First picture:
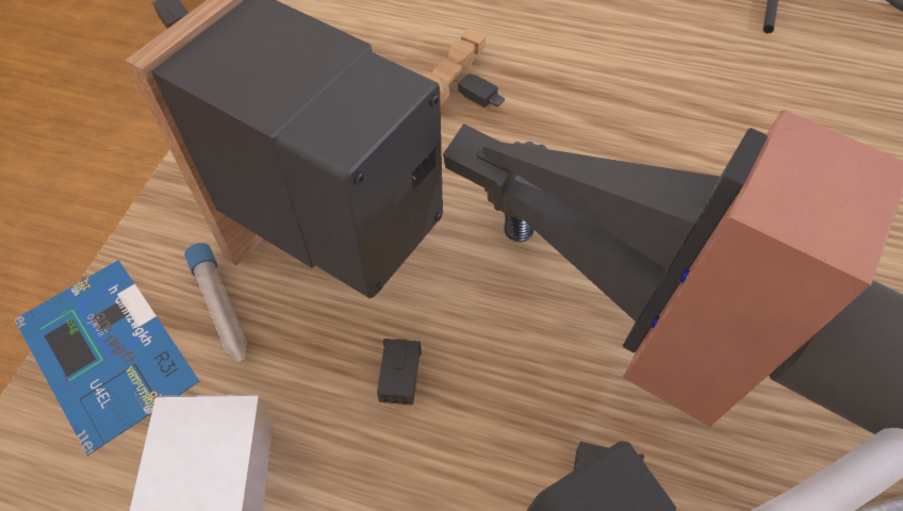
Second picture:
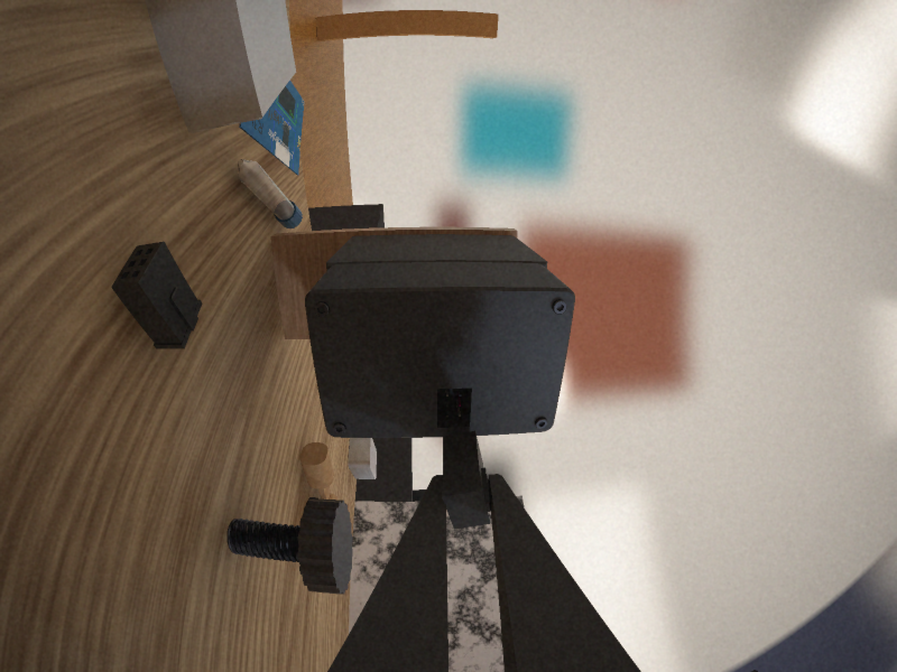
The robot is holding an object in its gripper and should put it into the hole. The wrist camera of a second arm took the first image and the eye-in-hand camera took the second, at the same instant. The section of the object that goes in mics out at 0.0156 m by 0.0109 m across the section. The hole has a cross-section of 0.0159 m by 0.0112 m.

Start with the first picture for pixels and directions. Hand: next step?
Tilt the object's back end 4° towards the camera, pivoting on its tip. Turn it 13° clockwise, as seen from its back end. Move the object 13.5 mm down in the image and 5.7 mm towards the camera. Then slide it straight in.
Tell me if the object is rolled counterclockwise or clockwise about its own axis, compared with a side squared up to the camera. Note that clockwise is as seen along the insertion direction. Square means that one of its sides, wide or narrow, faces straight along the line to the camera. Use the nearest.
Clockwise
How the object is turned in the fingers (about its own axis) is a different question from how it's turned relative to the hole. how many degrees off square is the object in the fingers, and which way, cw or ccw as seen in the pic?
13° ccw
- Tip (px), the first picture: (453, 145)
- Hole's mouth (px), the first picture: (424, 169)
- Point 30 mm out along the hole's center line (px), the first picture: (489, 203)
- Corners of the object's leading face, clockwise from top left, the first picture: (463, 123), (465, 137), (444, 167), (442, 154)
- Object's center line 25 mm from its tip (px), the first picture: (509, 173)
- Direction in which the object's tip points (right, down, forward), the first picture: [-0.85, -0.47, 0.25]
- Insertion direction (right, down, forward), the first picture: [-0.83, -0.46, 0.31]
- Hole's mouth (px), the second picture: (454, 408)
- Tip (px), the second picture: (463, 449)
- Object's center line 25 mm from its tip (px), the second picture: (467, 507)
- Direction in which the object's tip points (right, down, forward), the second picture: [-0.01, -0.45, 0.89]
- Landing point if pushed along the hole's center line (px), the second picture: (462, 441)
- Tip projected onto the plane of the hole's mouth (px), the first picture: (444, 141)
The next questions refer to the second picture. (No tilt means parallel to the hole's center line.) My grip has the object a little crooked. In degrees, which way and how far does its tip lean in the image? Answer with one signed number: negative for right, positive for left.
-3°
